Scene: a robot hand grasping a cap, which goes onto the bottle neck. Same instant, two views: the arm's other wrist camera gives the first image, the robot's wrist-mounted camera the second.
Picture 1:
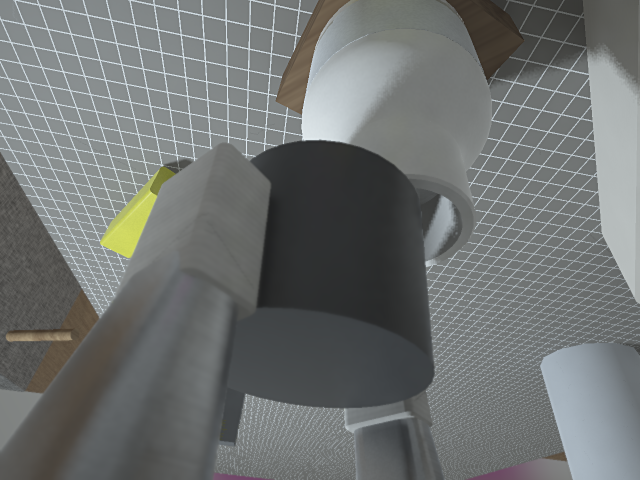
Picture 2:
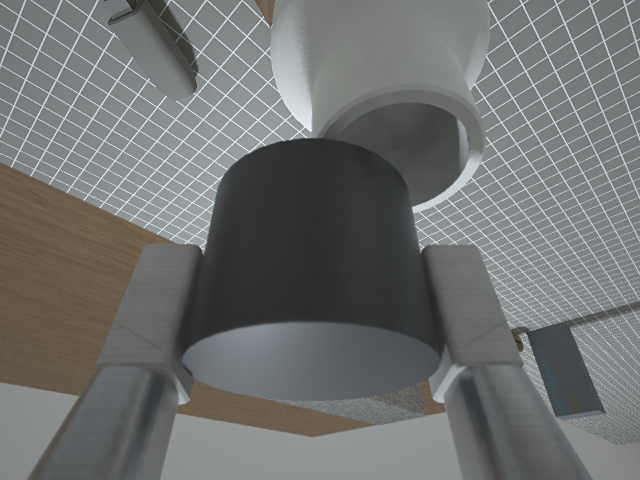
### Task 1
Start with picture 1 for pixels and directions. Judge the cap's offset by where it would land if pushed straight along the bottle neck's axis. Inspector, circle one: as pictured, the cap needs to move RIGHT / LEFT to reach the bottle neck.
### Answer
Right
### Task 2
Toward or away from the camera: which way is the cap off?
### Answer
Toward the camera
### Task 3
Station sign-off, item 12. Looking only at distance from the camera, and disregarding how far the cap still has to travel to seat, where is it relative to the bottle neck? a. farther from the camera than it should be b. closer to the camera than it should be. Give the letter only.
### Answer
b
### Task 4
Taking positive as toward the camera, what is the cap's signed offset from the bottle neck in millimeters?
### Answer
+8.6 mm
